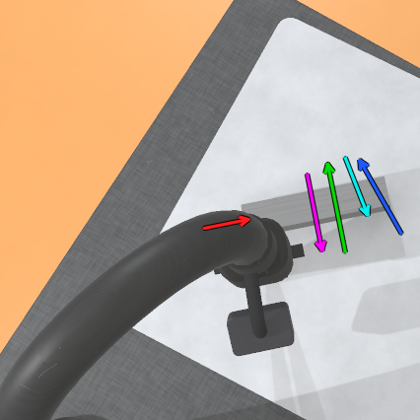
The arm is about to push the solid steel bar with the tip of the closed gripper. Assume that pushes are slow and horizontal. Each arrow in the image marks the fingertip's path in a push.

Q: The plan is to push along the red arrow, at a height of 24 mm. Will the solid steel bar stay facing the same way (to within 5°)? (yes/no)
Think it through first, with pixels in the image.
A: The push goes from [204, 228] to [248, 219].
In the image, it goes mostly right.
The center of mass is at [316, 207].
The push's line passes through the center of mass.
Pushing right, through the center of mass, slides it with almost no turn.
Answer: yes
